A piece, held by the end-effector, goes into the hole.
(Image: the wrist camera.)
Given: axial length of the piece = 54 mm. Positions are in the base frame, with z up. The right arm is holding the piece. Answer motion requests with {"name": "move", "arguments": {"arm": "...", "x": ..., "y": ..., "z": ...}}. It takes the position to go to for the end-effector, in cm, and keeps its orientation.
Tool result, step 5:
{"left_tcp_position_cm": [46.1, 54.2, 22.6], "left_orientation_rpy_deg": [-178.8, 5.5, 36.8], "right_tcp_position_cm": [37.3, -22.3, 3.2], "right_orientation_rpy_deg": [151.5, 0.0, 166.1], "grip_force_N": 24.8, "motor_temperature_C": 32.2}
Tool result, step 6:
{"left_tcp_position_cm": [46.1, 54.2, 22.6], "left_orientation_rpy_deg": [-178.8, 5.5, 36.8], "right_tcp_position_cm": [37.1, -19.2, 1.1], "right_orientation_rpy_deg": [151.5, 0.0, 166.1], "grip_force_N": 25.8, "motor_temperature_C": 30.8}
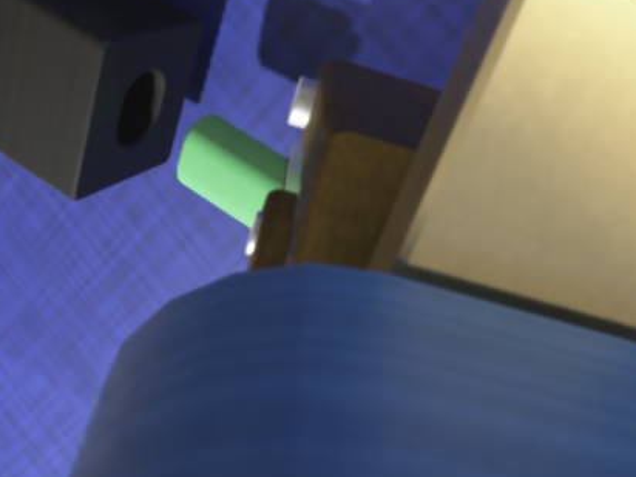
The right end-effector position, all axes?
[37.1, -19.2, 1.1]
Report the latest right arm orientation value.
[151.5, 0.0, 166.1]
